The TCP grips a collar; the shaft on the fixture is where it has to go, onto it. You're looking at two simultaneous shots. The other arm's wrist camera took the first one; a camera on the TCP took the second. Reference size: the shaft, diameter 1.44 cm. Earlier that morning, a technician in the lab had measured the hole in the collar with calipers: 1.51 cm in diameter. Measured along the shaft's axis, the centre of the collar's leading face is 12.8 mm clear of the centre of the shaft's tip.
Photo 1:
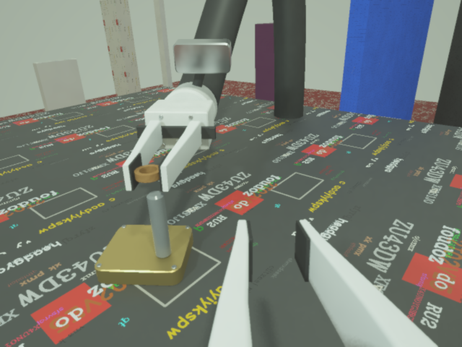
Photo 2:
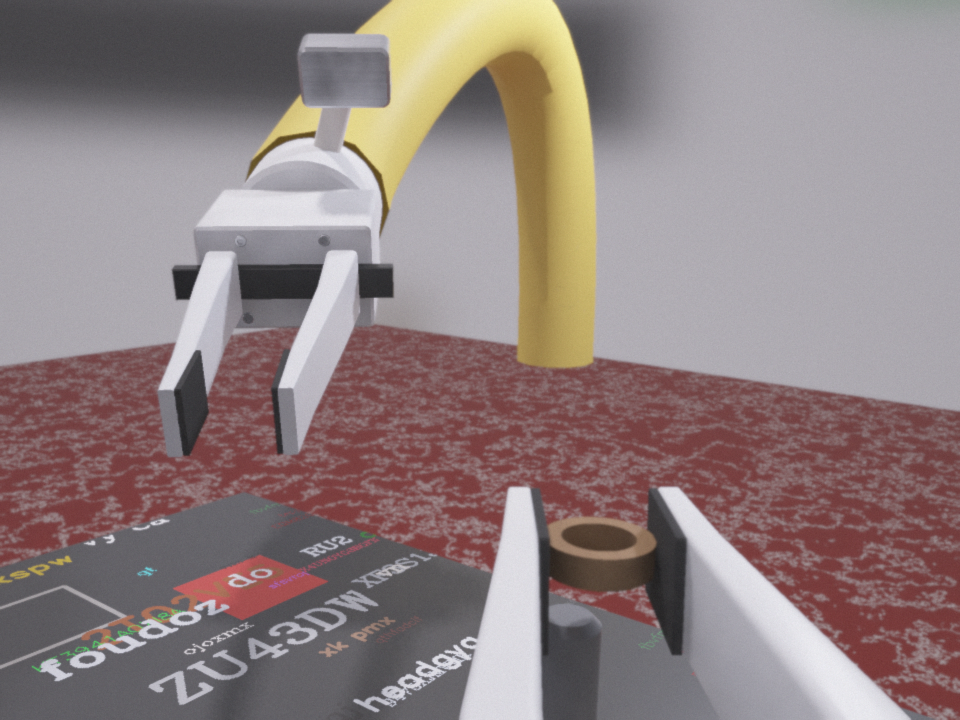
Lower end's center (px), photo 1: (149, 177)
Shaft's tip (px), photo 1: (155, 193)
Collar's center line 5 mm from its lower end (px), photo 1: (148, 171)
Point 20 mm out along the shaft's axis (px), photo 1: (151, 171)
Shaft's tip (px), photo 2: (567, 615)
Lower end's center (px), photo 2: (597, 568)
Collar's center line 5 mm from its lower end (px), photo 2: (598, 544)
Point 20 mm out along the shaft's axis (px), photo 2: (572, 523)
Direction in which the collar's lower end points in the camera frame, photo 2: [-0.03, 0.98, 0.18]
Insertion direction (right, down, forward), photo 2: [-0.03, 0.98, 0.18]
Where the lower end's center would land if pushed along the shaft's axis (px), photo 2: (593, 627)
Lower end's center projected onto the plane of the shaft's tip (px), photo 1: (151, 190)
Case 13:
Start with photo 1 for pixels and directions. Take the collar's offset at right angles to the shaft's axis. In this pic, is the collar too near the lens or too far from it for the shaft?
Too far
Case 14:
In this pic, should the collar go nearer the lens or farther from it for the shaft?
Nearer
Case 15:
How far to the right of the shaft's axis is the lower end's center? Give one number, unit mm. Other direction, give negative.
-3
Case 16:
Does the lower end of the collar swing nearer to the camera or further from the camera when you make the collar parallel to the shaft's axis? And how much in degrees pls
0°
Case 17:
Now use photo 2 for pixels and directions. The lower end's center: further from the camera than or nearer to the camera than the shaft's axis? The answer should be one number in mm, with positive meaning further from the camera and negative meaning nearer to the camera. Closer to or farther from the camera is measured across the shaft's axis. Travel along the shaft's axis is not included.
-5
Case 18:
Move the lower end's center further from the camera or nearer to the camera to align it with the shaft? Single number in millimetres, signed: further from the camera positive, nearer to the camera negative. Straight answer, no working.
+5
